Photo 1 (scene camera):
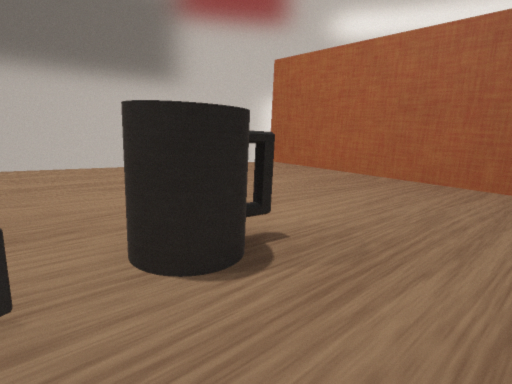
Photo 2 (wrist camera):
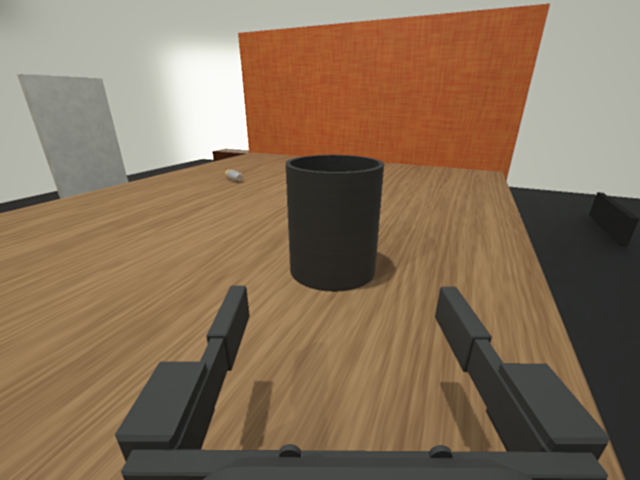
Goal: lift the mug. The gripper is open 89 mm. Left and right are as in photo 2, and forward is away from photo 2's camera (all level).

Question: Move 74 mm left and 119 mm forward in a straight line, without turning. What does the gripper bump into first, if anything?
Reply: The mug
